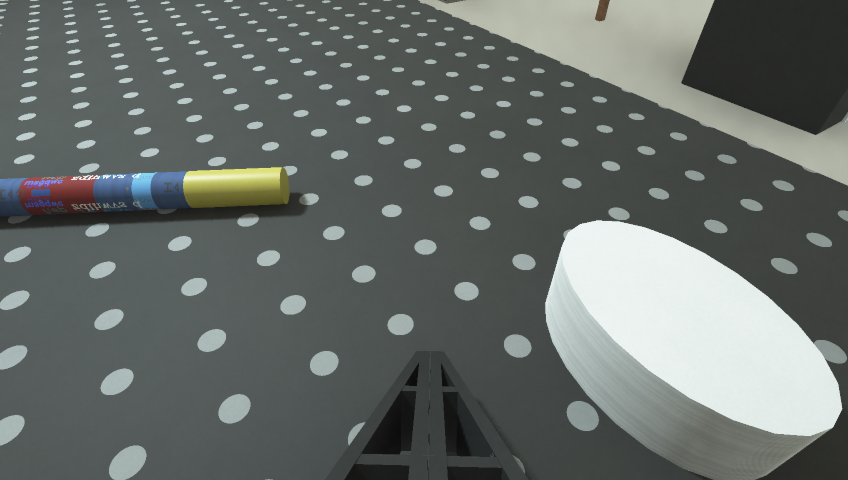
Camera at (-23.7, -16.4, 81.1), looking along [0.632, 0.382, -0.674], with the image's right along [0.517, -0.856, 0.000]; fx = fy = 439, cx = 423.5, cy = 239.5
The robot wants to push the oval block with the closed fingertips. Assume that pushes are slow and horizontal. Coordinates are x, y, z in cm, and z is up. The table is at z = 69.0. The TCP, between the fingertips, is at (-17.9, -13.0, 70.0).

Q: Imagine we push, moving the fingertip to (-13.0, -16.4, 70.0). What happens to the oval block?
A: It slides, and turns clockwise by about 15° (seen from above).

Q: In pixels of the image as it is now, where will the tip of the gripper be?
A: (594, 304)

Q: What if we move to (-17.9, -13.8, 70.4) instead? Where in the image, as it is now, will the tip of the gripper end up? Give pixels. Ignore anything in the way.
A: (456, 375)

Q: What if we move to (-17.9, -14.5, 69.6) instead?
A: (476, 401)
